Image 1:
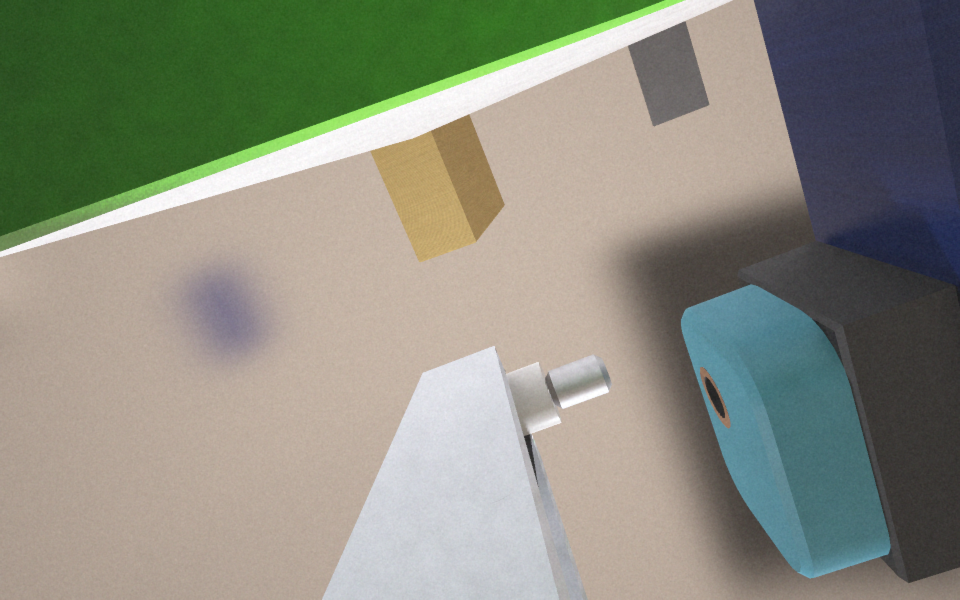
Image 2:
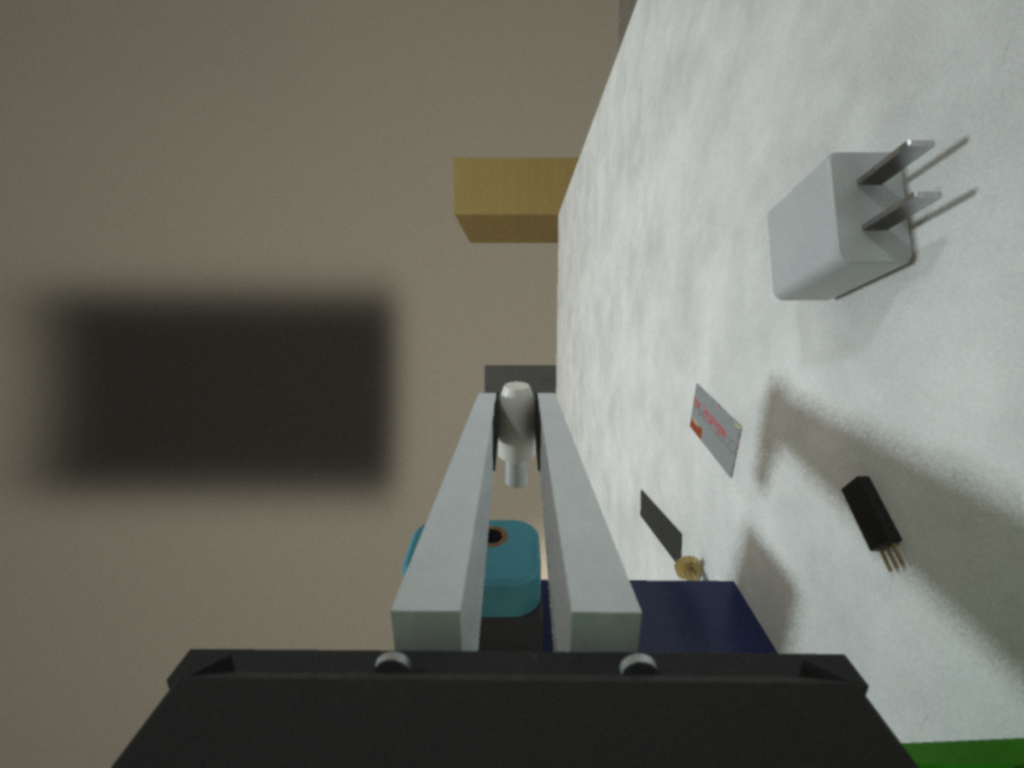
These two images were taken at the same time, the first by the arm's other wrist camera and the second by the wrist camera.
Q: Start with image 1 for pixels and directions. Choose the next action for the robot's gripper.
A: Move the held connector 13.4 mm down in the image and 2.7 mm towards the camera. Then guide it straight in.
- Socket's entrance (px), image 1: (714, 397)
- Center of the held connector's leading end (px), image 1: (606, 371)
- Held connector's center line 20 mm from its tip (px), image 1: (526, 400)
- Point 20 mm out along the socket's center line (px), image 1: (627, 428)
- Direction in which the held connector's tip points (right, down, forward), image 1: [0.93, -0.36, -0.10]
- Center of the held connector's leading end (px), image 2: (516, 484)
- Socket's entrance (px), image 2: (491, 536)
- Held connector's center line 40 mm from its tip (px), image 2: (516, 394)
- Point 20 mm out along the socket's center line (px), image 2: (490, 494)
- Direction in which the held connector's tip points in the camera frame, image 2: [0.00, 0.95, 0.32]
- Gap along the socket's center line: 19.5 mm
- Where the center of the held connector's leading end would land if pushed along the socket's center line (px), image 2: (516, 523)
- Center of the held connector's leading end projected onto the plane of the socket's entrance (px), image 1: (687, 341)
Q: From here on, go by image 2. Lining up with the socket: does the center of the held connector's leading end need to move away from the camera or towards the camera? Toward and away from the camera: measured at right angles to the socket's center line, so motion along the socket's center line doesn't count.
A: Towards
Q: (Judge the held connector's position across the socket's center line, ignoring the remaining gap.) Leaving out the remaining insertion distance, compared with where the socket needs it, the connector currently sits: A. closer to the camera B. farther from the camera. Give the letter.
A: B
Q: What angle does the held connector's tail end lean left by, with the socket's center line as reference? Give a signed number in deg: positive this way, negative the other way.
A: 0.0
